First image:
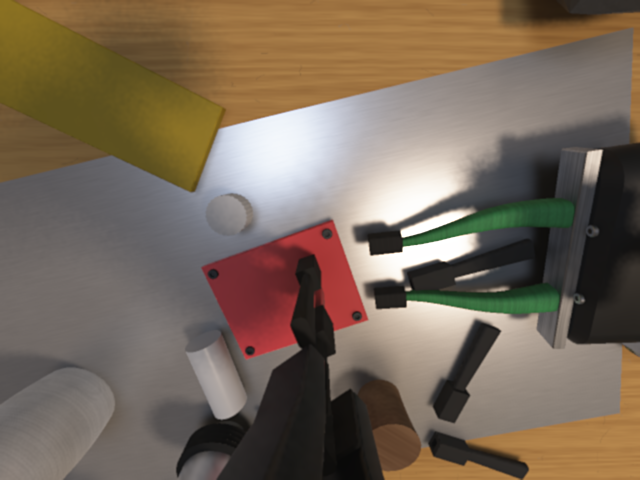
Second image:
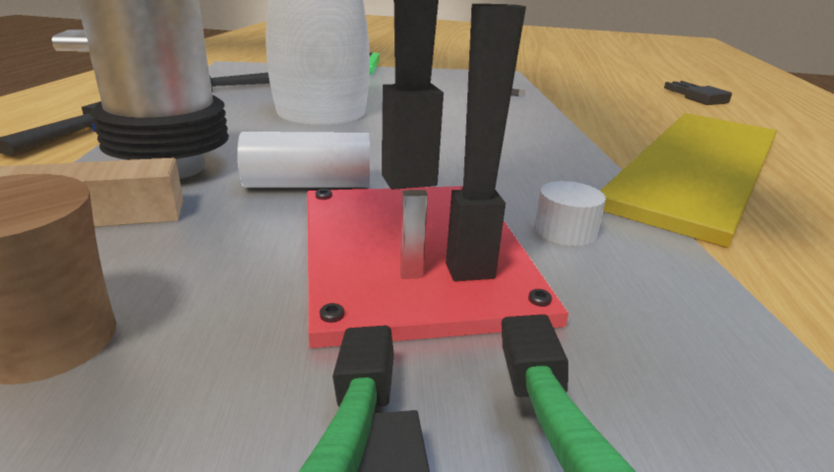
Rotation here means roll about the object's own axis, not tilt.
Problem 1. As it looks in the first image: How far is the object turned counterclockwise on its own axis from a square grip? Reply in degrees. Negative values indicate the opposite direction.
-11.9
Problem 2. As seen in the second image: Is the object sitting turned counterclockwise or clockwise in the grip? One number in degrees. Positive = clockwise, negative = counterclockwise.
11.9
